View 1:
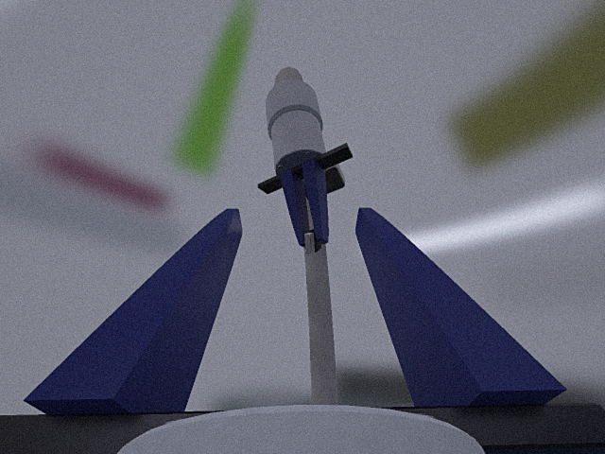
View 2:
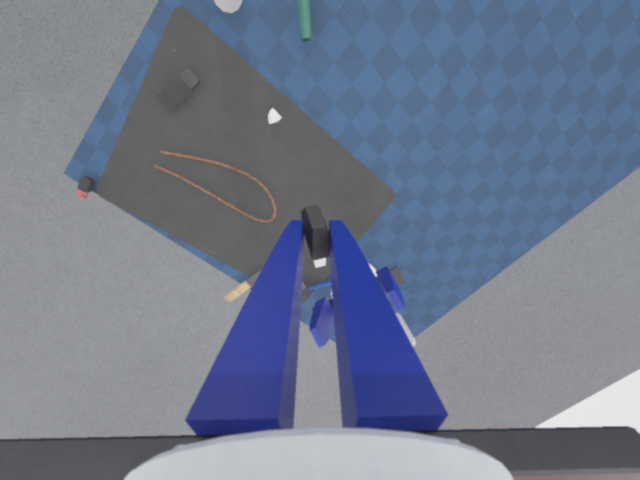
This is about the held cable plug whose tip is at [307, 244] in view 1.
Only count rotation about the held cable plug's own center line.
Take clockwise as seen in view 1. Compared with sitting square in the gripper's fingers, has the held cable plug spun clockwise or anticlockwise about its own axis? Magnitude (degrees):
16° clockwise
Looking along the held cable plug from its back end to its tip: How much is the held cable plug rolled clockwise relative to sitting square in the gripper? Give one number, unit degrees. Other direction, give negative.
-16
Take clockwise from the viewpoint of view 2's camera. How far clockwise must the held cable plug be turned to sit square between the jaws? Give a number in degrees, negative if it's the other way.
16
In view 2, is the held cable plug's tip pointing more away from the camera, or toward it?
away
